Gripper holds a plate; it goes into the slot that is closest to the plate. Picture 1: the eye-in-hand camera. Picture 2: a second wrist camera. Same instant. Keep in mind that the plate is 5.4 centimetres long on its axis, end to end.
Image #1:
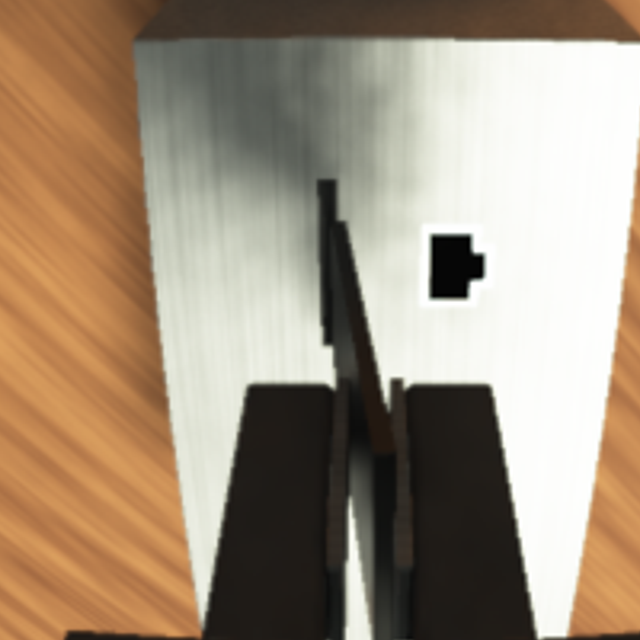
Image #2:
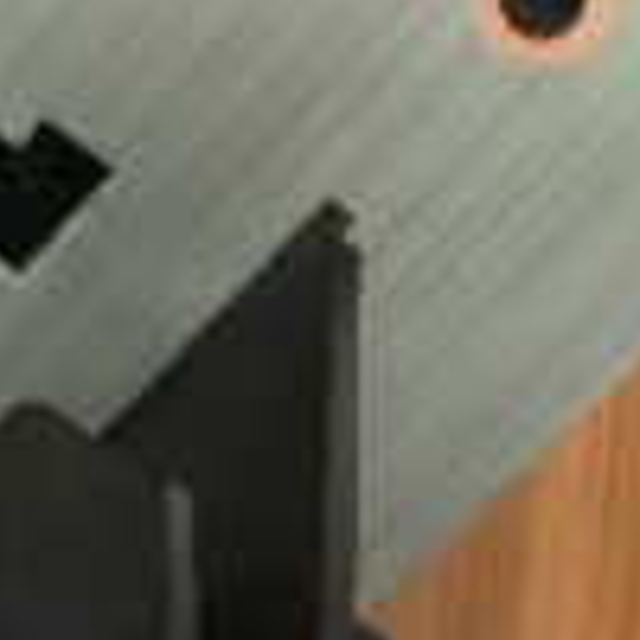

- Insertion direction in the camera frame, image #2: [0.00, -0.41, 0.91]

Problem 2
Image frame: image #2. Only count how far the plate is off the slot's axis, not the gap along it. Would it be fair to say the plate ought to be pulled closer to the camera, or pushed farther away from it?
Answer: pushed
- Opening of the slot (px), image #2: (219, 335)
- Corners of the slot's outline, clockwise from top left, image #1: (317, 179), (337, 179), (339, 346), (321, 346)
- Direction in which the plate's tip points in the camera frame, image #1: [-0.11, -0.40, 0.91]

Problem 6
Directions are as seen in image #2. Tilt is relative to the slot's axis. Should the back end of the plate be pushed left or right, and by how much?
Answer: Right, 5.2°
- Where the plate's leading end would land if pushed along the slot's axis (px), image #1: (341, 277)

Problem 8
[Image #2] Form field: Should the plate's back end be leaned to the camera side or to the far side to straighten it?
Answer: The back end should be leaned 4.0° to the far side.
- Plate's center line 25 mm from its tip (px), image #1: (356, 404)
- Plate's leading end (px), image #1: (339, 309)
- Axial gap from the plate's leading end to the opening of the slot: 10.1 mm
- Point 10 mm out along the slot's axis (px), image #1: (326, 297)
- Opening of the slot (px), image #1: (328, 266)
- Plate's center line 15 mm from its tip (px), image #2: (204, 469)
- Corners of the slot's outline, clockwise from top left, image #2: (329, 196), (358, 218), (117, 465), (88, 445)
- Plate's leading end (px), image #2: (219, 370)
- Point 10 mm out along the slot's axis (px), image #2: (223, 400)
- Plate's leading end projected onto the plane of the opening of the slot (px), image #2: (215, 305)

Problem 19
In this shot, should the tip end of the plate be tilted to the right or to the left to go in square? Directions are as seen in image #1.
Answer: It should be tilted to the right.

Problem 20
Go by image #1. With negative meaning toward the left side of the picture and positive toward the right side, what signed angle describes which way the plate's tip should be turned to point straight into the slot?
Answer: +6.4°
